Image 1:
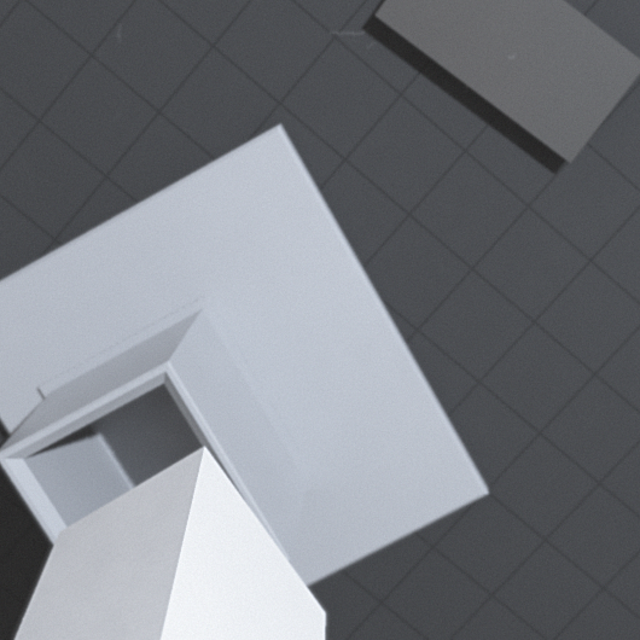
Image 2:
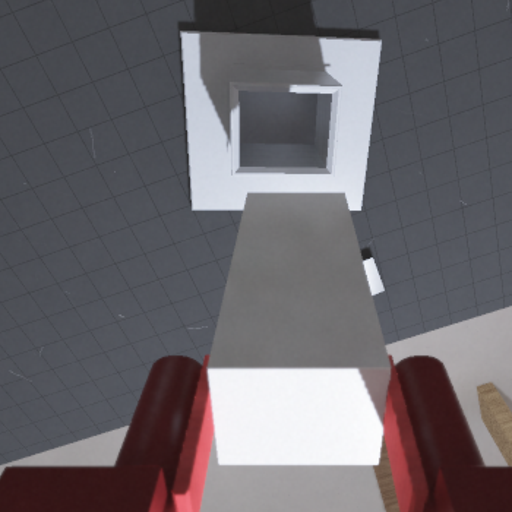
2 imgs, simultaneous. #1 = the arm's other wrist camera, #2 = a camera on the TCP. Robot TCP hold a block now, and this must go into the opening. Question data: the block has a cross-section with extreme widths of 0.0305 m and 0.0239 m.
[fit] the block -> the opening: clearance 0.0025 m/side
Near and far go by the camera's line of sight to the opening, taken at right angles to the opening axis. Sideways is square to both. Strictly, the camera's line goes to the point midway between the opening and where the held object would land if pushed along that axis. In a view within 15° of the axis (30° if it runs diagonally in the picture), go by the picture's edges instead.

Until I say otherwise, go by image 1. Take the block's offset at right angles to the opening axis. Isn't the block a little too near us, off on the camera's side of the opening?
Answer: Yes
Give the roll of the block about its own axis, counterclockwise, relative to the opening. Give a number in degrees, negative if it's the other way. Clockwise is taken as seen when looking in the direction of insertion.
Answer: +3
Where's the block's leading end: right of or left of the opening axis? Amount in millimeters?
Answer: 11 mm right
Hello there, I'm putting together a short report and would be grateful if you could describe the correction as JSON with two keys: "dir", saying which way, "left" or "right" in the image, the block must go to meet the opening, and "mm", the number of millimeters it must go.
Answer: {"dir": "left", "mm": 11}
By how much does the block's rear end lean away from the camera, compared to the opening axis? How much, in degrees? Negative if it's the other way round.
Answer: +3
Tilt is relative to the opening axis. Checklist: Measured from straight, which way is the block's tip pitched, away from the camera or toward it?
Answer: The tip is pitched 3° toward the camera.
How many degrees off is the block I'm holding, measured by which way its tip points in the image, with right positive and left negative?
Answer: -5°
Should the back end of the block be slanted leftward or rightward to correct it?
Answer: It should be slanted leftward.
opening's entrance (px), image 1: (143, 509)
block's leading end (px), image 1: (194, 572)
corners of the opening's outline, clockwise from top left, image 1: (19, 463), (161, 386), (265, 555), (126, 627)
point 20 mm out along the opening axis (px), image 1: (119, 555)
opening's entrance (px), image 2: (285, 132)
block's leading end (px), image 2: (295, 227)
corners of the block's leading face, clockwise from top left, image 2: (247, 192), (344, 192), (341, 259), (250, 259)
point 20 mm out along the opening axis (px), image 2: (289, 146)
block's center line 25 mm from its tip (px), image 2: (296, 264)
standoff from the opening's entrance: 47 mm
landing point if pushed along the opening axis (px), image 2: (284, 179)
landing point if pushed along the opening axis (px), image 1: (236, 458)
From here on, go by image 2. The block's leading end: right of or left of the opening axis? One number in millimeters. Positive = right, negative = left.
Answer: -6
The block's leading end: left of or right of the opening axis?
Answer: left
